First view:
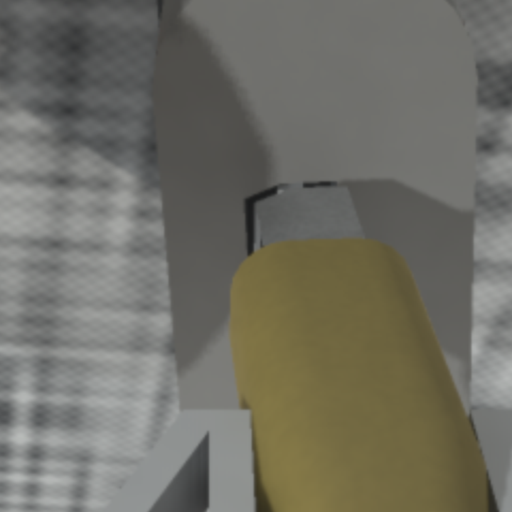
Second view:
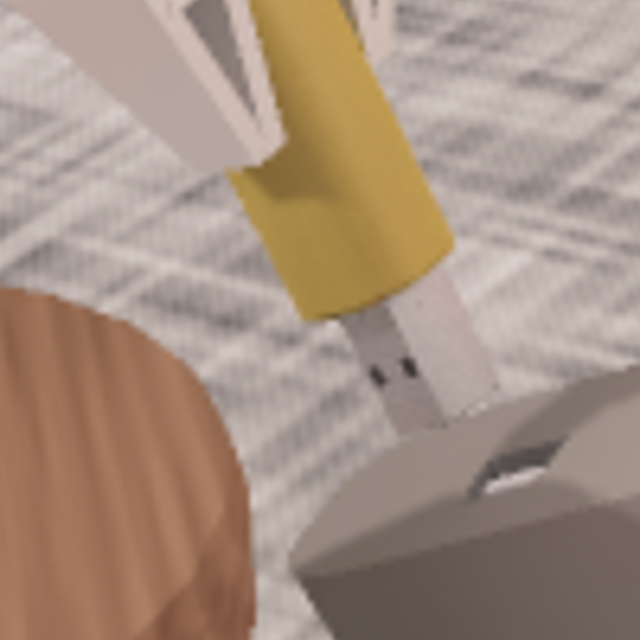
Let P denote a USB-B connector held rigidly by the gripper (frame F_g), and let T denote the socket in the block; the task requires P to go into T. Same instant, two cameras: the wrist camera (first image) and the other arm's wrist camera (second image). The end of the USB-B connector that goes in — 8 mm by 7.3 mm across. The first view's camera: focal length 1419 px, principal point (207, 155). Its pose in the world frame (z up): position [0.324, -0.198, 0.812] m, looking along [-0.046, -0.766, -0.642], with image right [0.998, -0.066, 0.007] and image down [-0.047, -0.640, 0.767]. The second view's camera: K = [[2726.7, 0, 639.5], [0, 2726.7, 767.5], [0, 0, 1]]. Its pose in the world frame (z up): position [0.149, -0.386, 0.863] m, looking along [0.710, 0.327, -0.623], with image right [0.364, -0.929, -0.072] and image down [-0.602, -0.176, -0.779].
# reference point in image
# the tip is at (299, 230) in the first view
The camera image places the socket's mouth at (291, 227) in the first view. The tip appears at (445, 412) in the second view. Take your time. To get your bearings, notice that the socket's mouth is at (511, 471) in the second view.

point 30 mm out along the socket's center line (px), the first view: (306, 445)
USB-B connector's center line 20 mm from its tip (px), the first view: (336, 371)
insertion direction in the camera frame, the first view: [0.02, -0.44, 0.90]
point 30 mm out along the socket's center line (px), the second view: (336, 161)
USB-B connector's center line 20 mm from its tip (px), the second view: (337, 198)
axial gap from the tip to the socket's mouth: 6.6 mm
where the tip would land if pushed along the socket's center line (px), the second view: (482, 477)
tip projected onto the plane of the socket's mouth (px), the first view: (296, 192)
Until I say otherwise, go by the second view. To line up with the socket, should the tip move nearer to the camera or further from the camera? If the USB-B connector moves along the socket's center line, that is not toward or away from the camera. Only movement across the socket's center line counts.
nearer
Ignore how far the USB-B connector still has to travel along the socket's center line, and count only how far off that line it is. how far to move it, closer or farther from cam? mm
closer, 2.5 mm
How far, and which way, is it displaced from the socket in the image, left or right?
2.3 mm left
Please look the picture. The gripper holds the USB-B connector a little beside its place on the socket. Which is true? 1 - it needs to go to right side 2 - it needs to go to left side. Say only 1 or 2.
1
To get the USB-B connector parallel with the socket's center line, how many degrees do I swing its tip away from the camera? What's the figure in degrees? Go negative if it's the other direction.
4
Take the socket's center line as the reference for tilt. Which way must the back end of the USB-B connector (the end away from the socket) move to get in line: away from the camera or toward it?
Toward it
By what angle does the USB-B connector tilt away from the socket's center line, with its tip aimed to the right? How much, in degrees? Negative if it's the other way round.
-3
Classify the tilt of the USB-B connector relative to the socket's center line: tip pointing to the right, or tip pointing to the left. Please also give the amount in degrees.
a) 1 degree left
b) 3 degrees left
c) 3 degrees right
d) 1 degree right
b
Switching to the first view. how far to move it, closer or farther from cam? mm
farther, 3.3 mm
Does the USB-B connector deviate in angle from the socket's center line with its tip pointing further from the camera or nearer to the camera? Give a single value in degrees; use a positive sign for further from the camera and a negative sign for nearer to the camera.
0
